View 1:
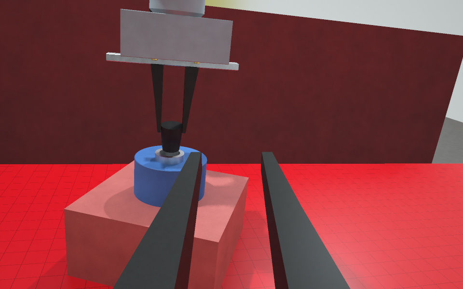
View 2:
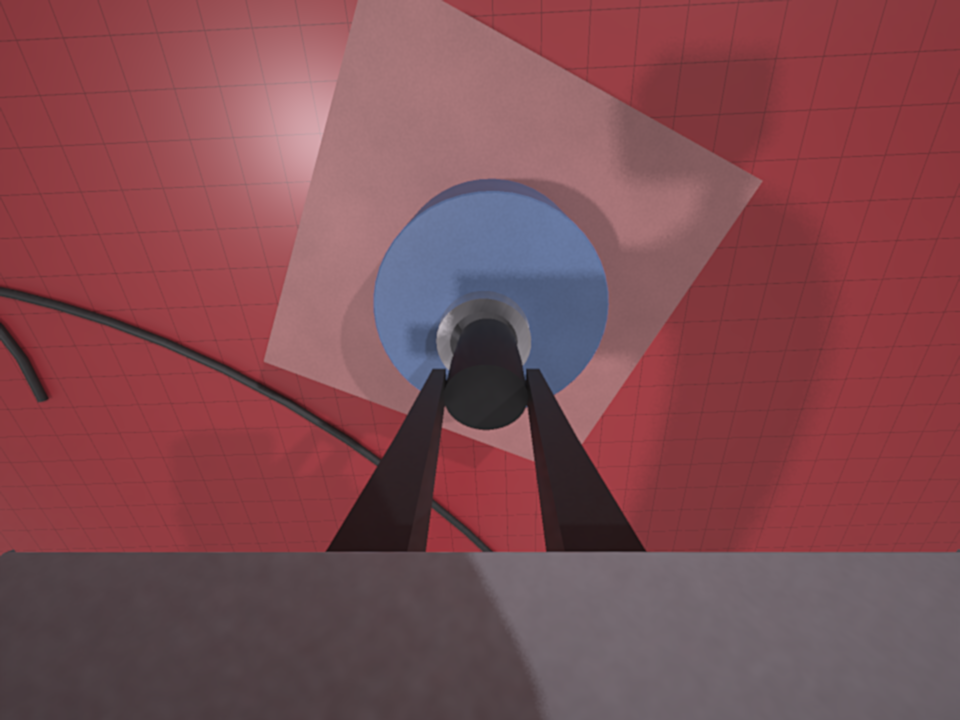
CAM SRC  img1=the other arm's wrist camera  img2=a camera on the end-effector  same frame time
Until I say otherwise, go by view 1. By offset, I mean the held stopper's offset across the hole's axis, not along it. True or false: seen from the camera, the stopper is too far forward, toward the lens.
False

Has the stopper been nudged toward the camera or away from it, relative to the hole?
Away from it

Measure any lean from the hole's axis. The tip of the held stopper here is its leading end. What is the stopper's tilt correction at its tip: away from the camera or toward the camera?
The tip needs 8° toward the camera.
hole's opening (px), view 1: (169, 152)
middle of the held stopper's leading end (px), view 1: (170, 148)
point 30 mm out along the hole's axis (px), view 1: (171, 121)
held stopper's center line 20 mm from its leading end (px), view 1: (171, 129)
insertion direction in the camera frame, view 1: [-0.10, 0.94, 0.31]
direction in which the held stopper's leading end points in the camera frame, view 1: [-0.11, 0.89, 0.44]
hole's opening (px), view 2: (483, 343)
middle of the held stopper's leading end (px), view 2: (487, 343)
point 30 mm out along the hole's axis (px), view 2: (483, 400)
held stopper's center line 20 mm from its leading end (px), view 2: (486, 388)
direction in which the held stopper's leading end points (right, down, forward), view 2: [0.02, -0.56, 0.83]
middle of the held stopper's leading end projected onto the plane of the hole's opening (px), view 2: (487, 338)
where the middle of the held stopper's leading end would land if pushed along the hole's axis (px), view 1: (170, 152)
